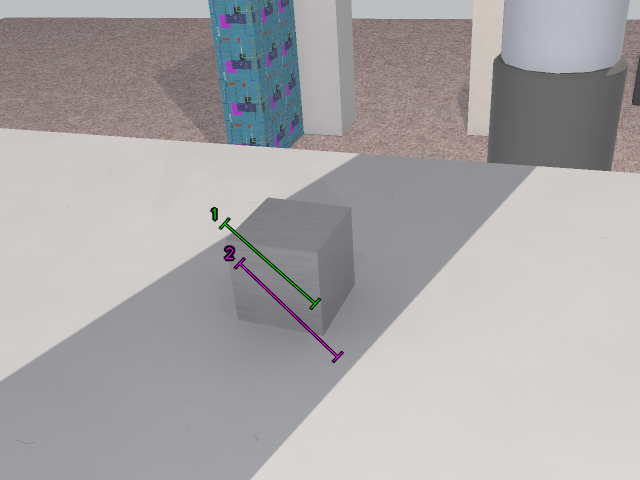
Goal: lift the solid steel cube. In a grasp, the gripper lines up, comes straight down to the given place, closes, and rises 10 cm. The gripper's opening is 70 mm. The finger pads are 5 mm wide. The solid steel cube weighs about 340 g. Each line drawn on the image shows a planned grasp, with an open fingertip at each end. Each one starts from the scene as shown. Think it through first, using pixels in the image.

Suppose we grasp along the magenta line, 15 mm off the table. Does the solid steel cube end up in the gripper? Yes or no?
Open fingertips: (239, 263) and (337, 357)
Way in: clear.
The fingers overlap it by 20 mm from their tips.
They meet a corner or a slope.
That's too steep for friction to hold.
Answer: No

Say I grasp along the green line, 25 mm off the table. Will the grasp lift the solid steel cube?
Open fingertips: (224, 223) and (315, 303)
Way in: clear.
The fingers overlap it by 10 mm from their tips.
They meet a corner or a slope.
That's too steep for friction to hold.
Answer: No.
